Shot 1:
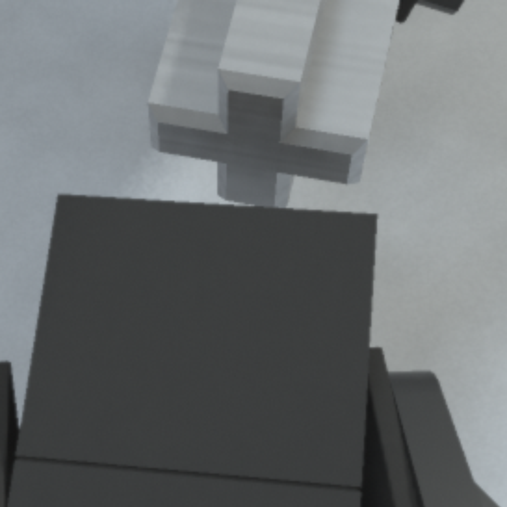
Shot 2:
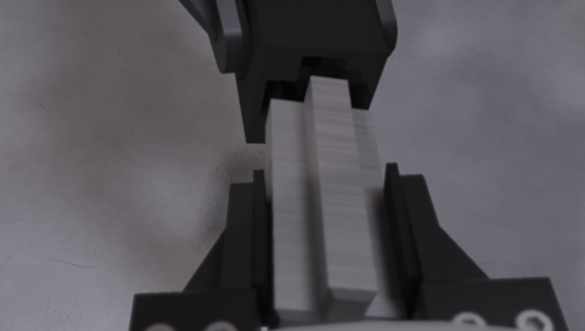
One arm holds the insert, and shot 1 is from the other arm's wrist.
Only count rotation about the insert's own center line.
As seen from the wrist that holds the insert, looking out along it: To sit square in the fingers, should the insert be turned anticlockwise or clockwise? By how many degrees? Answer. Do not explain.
13° anticlockwise
